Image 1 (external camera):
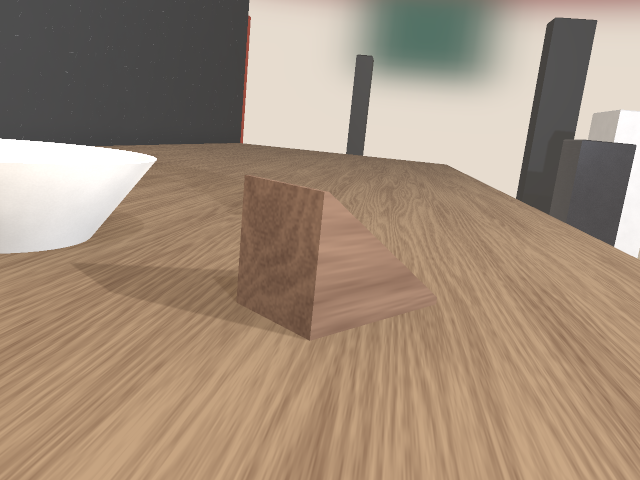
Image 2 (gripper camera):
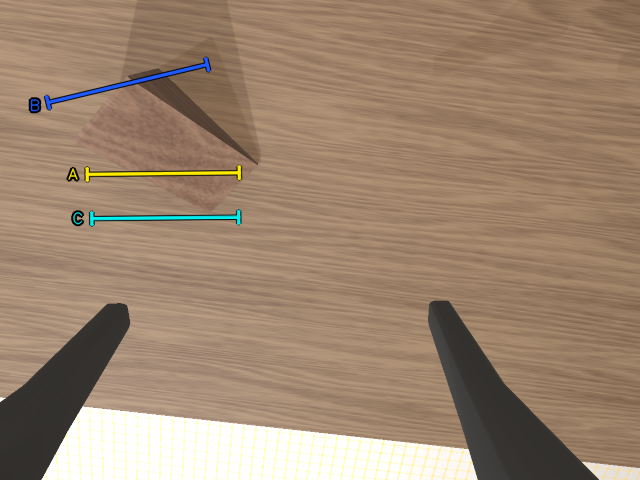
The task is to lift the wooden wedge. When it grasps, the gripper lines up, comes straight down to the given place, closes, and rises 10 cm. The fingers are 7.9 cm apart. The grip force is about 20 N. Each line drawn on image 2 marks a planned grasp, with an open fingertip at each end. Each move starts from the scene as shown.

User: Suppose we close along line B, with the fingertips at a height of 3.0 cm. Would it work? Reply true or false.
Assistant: false

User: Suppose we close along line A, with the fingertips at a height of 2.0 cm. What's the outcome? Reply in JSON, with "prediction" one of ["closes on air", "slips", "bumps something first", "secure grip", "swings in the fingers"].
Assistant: {"prediction": "slips"}

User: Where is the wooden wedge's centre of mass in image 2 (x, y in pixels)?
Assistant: (162, 135)
